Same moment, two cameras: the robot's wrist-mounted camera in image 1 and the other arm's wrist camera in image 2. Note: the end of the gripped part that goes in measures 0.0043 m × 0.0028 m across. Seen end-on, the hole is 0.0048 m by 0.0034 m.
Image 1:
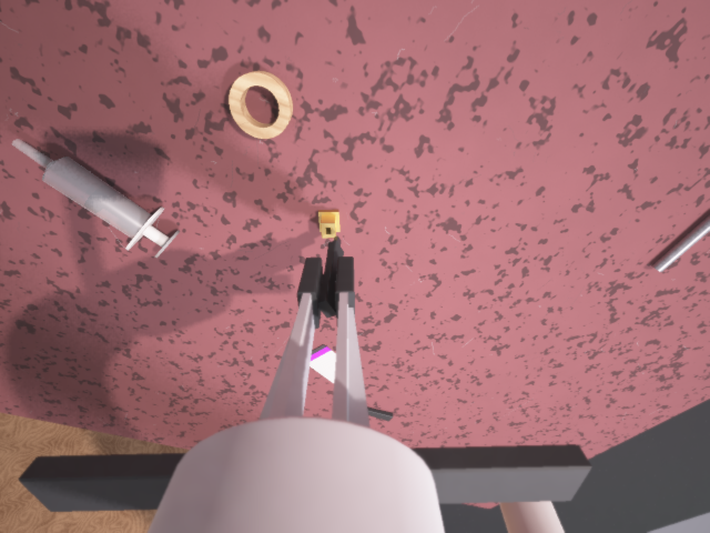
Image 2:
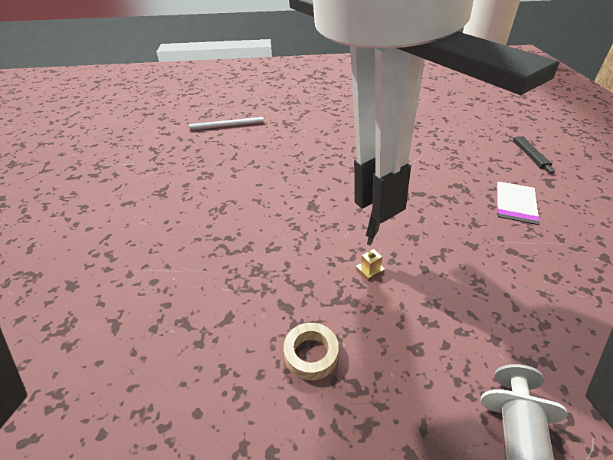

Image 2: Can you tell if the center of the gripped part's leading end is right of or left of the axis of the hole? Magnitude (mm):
3 mm left
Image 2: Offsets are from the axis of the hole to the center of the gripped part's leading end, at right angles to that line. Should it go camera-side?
Yes.
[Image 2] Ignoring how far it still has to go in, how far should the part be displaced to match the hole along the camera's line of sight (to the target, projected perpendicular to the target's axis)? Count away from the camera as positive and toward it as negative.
-6 mm
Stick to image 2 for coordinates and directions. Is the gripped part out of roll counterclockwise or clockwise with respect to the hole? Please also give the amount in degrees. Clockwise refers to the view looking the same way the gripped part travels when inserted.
Unclear from this view: somewhere between 3° counterclockwise and 42° counterclockwise. I'd look again from closer, or from another side.
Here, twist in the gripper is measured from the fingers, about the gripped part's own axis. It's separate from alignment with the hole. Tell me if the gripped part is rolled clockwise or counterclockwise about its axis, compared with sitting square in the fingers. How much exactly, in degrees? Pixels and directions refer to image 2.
Can't tell exactly from this view: probably between 15° counterclockwise and 54° counterclockwise. A closer look or another angle would help.
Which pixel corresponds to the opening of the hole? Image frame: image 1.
(328, 231)
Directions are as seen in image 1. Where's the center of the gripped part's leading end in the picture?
(337, 238)
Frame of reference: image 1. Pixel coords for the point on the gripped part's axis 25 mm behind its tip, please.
(333, 263)
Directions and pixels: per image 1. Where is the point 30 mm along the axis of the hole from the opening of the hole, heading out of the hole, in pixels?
(325, 258)
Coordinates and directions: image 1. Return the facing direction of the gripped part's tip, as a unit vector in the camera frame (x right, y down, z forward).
[0.04, -0.61, 0.79]
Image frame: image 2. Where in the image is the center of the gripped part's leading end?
(369, 243)
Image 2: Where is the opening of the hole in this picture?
(372, 255)
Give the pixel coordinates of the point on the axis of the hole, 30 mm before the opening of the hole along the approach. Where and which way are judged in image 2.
(377, 221)
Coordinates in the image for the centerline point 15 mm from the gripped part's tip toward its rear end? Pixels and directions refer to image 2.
(373, 227)
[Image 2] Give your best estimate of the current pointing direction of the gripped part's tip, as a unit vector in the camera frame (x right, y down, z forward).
[-0.04, 0.71, 0.70]
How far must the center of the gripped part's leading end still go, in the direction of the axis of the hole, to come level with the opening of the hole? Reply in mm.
5 mm
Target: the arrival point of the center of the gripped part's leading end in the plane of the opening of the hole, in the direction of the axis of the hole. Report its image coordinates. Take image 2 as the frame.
(368, 249)
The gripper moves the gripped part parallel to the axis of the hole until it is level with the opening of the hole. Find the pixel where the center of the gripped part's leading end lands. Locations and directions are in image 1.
(338, 234)
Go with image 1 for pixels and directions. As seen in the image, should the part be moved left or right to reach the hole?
Left
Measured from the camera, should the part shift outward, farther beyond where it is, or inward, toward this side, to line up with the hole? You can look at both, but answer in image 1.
Inward
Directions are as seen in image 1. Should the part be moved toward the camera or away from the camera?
toward the camera
